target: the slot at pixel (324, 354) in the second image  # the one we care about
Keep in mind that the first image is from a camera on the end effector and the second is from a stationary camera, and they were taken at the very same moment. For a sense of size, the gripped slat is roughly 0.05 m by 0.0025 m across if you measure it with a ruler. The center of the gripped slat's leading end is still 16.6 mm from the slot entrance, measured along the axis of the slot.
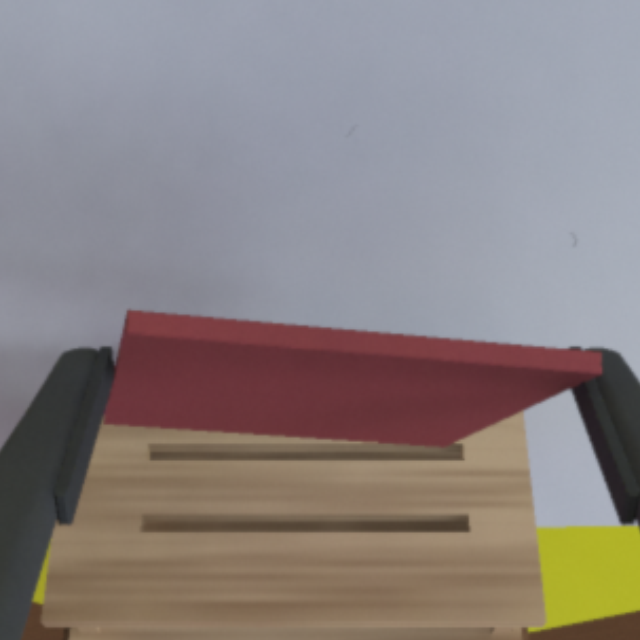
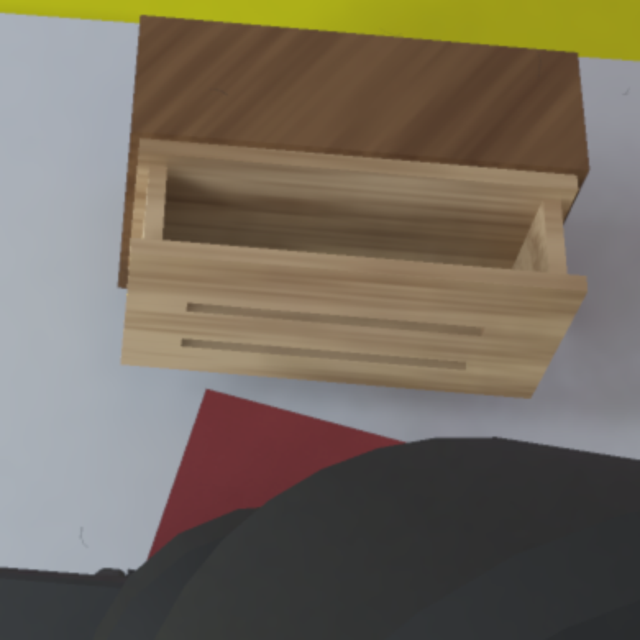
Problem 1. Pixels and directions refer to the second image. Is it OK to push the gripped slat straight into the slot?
No. Swing the gripped slat's rear end 10° to the right and 17° further from the camera, pivoting on its leading end. Move the gripped slat 4.2 mm to the left and 3.1 mm further from the camera. Then push it straight in.
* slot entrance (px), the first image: [305, 452]
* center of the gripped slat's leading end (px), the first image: [279, 428]
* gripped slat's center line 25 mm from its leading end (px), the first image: [318, 393]
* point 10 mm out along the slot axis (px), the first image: [305, 425]
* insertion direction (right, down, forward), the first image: [0.00, 0.52, 0.85]
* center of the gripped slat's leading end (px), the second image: [349, 431]
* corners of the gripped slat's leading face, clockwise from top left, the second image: [206, 387], [498, 466], [494, 475], [204, 397]
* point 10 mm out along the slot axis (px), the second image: [324, 404]
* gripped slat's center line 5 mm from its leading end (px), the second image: [344, 452]
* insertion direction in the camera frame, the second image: [0.06, -0.84, 0.54]
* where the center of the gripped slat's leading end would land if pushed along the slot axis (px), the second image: [348, 345]
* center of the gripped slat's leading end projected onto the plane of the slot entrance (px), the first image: [282, 473]
